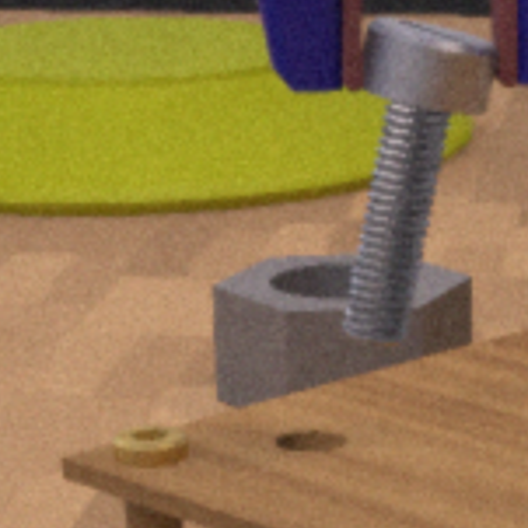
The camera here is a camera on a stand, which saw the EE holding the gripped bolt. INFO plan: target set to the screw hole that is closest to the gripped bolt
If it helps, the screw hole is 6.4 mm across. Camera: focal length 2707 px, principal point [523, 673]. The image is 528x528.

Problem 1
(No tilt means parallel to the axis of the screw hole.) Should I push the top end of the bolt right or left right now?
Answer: Left

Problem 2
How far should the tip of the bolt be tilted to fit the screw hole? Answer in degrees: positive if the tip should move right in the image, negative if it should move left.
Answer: +12°

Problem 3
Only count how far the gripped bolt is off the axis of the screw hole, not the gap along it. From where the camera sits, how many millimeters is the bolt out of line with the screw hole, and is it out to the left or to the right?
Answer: 5.7 mm, to the right

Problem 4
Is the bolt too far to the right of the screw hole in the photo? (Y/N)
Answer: Y

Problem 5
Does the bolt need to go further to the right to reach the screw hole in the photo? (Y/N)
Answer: N
